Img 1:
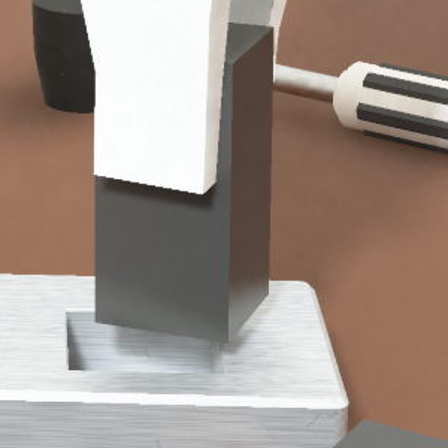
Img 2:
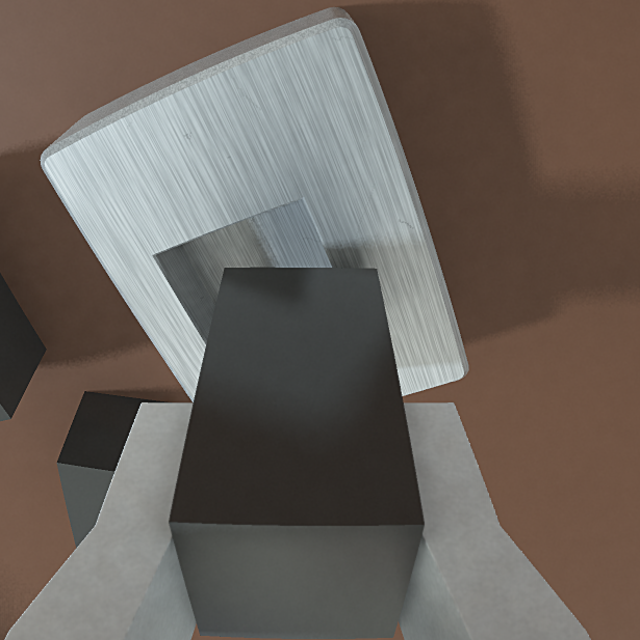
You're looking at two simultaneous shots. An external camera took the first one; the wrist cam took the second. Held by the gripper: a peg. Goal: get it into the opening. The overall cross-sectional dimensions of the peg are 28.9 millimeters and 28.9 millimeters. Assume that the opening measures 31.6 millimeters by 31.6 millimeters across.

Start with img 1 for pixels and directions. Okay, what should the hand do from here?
Turn the peg 22° anticlockwise, as seen from its back end. Shift the peg 8.1 mm to the left and 6.3 mm toward the viewer. Then guide it straight in.
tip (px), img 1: (182, 308)
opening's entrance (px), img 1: (142, 340)
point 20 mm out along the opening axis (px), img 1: (145, 250)
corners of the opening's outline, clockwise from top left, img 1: (65, 308), (212, 312), (224, 373), (68, 369)
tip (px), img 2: (300, 330)
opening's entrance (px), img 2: (259, 292)
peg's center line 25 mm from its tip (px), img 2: (299, 413)
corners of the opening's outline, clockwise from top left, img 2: (155, 256), (302, 199), (357, 328), (223, 370)
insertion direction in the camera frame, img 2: [0.01, -0.62, 0.78]
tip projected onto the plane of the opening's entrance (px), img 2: (300, 316)
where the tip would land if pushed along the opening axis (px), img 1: (182, 330)
